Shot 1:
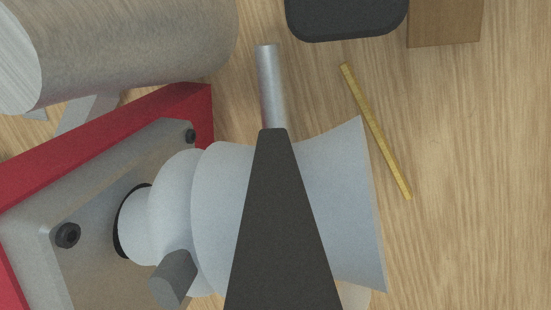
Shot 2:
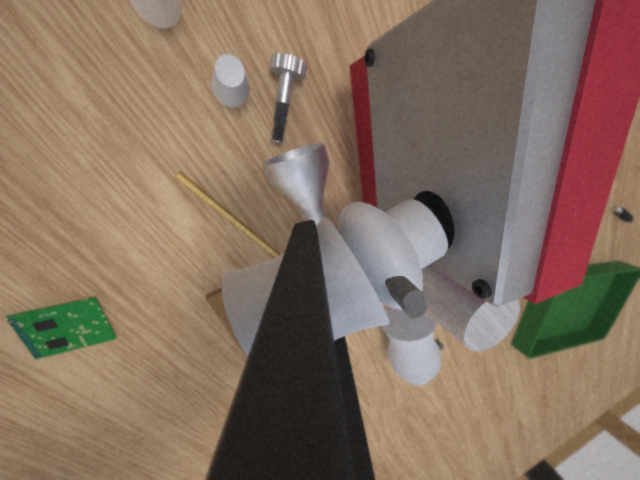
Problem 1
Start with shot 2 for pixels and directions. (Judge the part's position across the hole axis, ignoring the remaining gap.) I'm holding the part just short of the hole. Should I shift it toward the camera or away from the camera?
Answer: I should shift it away from the camera.
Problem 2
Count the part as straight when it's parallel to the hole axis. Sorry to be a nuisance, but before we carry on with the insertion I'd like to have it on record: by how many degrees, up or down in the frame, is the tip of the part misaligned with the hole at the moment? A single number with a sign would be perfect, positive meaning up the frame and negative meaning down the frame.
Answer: +14°
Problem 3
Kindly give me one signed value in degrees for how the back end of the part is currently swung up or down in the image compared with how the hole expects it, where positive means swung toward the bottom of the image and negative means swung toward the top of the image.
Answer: +14°
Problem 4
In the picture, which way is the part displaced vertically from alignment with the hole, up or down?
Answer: Down
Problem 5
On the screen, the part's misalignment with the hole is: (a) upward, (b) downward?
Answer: (b) downward
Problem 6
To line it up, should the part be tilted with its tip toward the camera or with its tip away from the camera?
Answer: Tilt it 11° with its tip away from the camera.
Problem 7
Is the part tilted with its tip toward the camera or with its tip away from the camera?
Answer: It's tilted 11° with its tip toward the camera.
